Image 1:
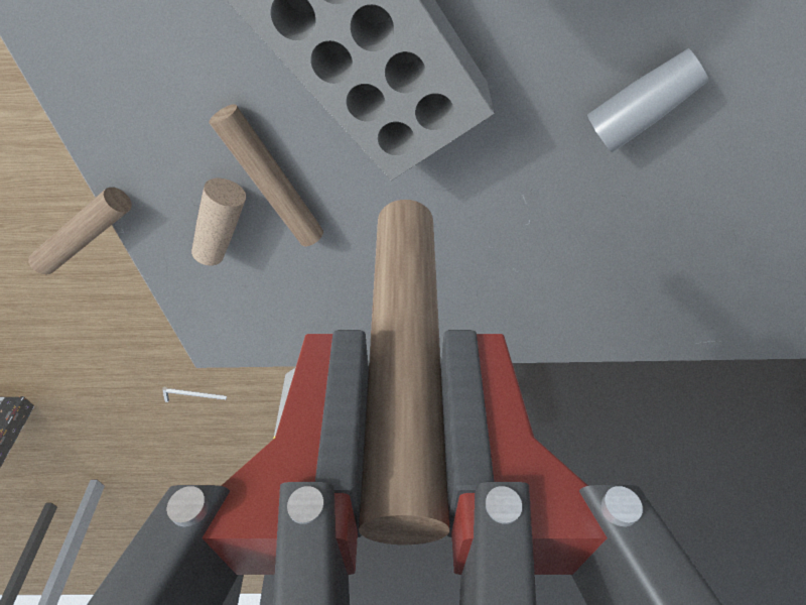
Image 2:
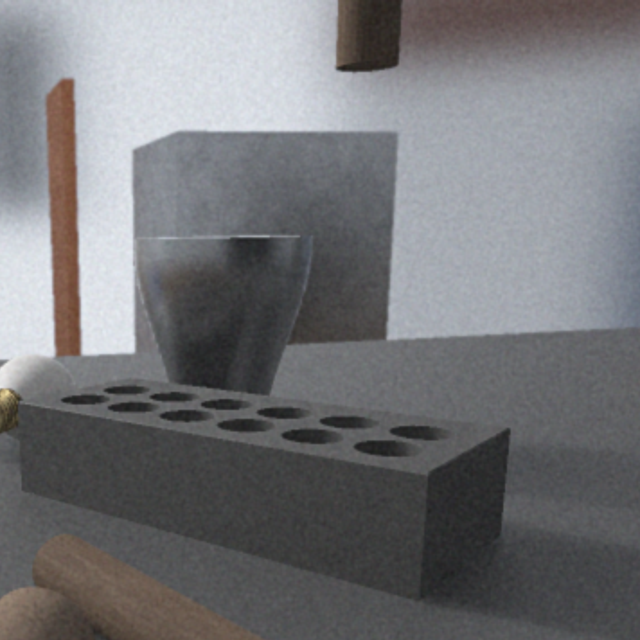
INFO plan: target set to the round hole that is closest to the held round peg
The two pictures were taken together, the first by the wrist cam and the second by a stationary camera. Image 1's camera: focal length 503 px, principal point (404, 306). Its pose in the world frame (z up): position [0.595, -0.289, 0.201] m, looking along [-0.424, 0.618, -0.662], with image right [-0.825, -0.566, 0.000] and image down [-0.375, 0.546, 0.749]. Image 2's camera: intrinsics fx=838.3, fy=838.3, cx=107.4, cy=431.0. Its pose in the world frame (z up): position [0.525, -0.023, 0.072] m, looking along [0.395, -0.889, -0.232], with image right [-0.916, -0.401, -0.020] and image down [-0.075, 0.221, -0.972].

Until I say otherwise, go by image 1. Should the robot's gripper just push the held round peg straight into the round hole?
Yes. It's lined up and straight, so guide it straight in.
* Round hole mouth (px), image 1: (405, 73)
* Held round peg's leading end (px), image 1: (405, 222)
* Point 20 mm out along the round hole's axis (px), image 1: (405, 100)
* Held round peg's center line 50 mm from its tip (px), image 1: (404, 407)
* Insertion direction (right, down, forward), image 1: [0.00, -0.75, 0.66]
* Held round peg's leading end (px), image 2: (366, 66)
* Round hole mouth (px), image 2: (349, 422)
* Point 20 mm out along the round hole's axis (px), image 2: (353, 339)
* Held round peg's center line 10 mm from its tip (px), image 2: (369, 17)
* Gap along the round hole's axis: 79.7 mm
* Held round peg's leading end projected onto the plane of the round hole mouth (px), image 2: (349, 422)
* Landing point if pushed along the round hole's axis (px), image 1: (405, 73)
